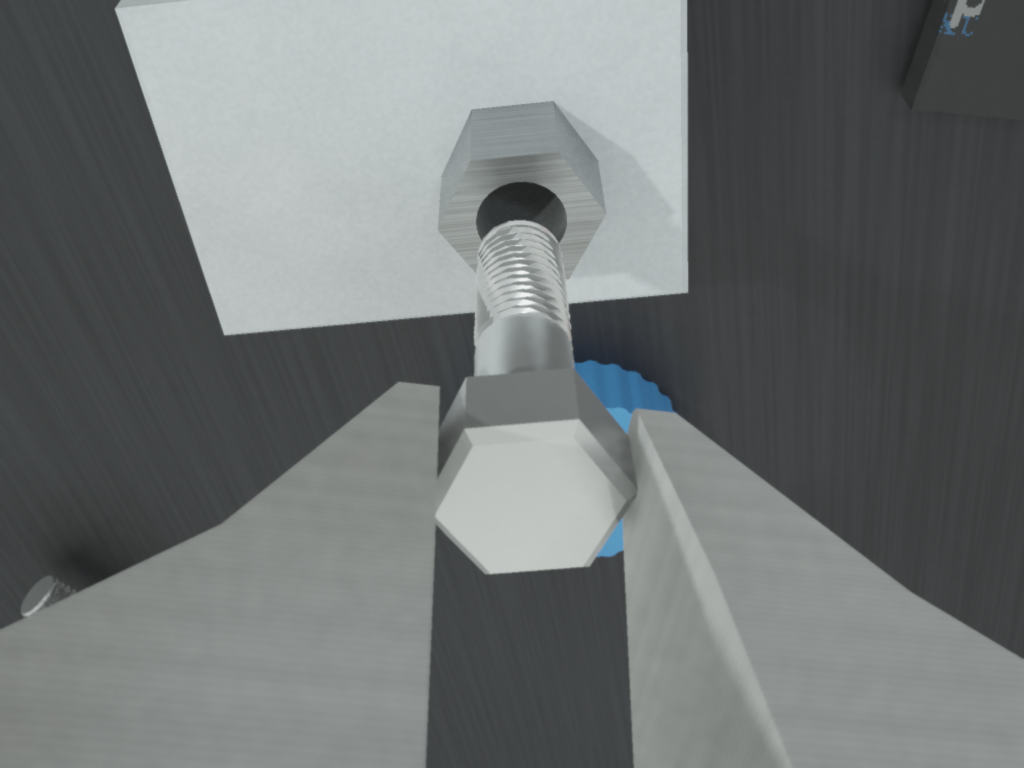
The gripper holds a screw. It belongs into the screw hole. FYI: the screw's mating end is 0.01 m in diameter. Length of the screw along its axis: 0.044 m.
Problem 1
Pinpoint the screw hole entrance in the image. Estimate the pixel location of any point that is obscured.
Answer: [521, 222]
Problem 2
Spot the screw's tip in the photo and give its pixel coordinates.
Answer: [519, 257]
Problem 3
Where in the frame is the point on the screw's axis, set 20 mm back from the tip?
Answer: [523, 350]
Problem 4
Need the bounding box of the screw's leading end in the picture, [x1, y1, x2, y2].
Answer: [477, 219, 561, 293]
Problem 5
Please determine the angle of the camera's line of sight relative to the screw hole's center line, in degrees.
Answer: 31
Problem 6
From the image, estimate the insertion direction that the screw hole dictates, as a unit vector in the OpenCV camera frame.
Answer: [-0.01, -0.63, 0.77]
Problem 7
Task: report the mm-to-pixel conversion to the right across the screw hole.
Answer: 8.2
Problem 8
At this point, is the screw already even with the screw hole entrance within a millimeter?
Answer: no
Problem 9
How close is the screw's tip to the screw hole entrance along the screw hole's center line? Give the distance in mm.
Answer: 10 mm
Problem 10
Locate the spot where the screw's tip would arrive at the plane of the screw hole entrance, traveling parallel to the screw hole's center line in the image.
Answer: [518, 214]
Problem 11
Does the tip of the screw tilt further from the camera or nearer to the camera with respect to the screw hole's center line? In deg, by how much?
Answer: 5° further
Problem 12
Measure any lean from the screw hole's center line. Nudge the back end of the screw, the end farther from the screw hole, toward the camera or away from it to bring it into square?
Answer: Away from it
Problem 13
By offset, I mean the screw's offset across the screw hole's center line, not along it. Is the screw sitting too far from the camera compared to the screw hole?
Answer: No
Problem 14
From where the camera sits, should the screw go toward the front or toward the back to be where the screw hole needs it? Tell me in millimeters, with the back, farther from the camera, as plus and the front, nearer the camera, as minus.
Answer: +1 mm
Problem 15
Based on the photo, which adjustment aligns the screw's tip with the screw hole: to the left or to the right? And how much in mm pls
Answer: 0 mm
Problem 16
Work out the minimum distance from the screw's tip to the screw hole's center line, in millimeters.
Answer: 1
